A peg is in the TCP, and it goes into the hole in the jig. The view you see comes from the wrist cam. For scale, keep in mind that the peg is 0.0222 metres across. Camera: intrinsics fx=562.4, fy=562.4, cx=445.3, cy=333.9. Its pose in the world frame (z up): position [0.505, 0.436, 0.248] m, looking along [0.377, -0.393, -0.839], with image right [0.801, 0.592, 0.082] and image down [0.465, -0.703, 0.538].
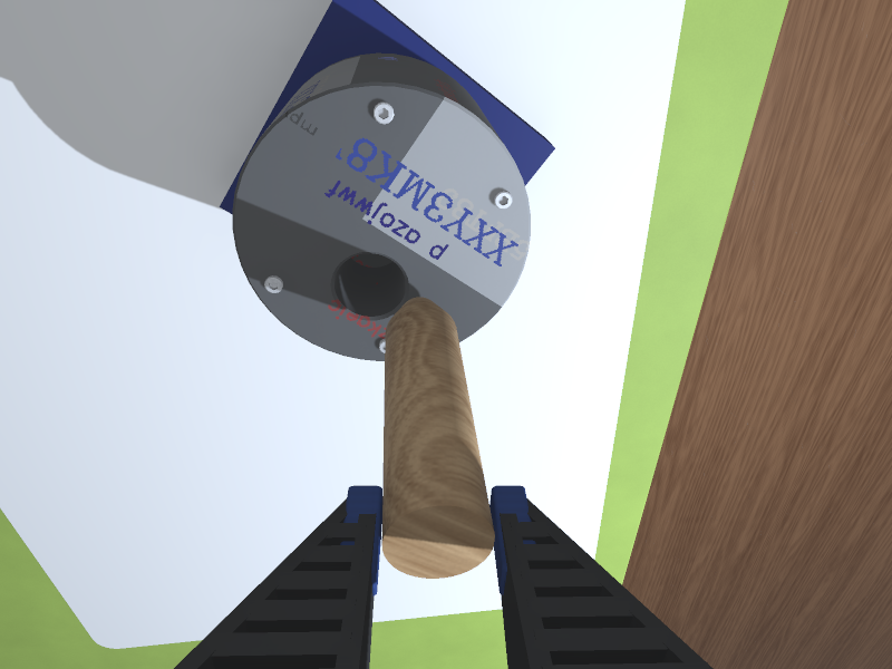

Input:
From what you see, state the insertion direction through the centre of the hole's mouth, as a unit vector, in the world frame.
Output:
[0.00, 0.00, -1.00]
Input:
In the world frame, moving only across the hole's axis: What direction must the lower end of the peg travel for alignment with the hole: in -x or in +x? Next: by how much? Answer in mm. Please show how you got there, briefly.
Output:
Move right ≈ -16.0 mm, along [0.83, 0.56, 0.00]
Move away from the camera ≈ -7.0 mm, along [0.56, -0.83, 0.00]
x: -16.0 × 0.83 + -7.0 × 0.56 = -17.2 mm
So: -x, 17.2 mm
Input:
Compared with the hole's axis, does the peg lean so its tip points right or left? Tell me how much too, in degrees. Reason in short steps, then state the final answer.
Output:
Tip at (419, 313)
50 mm back along its center line: (427, 413)
If it were straight, that would be at (427, 413)
The difference has a component of 0.0 px left
At about 3.93 px/mm, that's 0.0 / 3.93 = 0.0 mm
Its back end leans asin(0.0 / 50) = 0° that way
So: 0°
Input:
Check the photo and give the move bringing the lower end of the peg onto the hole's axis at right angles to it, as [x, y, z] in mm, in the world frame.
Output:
[-17.1, -3.2, 0.0]
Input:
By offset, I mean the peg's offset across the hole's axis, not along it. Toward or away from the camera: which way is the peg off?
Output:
Away from the camera
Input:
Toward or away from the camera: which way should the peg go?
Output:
Toward the camera
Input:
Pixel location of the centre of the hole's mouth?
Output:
(370, 287)
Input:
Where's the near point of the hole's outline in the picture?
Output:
(368, 254)
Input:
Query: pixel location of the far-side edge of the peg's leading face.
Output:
(419, 329)
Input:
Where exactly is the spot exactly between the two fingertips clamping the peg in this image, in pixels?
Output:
(436, 498)
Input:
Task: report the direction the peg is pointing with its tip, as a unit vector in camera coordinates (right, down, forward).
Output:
[-0.08, -0.54, 0.84]
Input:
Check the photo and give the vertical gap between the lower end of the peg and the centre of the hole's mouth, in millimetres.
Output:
5.1 mm
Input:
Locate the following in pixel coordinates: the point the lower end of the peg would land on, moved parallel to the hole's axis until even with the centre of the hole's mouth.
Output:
(418, 305)
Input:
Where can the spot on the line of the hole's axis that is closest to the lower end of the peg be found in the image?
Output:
(369, 294)
